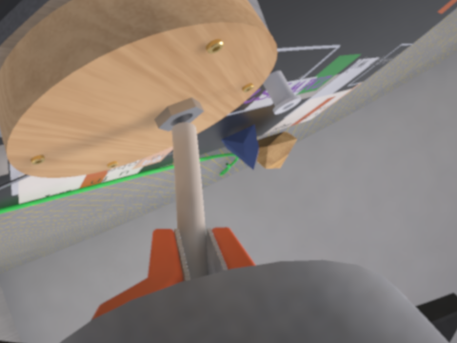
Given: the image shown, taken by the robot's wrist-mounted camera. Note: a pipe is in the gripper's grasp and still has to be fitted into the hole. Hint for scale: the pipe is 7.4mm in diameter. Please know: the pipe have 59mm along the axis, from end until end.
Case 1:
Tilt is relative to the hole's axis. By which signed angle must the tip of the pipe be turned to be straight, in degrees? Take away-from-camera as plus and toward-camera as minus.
-19°

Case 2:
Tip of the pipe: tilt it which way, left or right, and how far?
17° to the left

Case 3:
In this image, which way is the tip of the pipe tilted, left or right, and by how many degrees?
Right, 17 degrees
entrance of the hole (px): [181, 119]
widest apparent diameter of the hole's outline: 25 px
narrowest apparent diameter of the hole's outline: 7 px
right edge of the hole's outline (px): [192, 114]
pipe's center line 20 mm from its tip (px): [188, 190]
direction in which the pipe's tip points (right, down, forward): [-0.01, -0.86, 0.51]
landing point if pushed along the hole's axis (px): [179, 120]
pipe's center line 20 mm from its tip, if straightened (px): [211, 189]
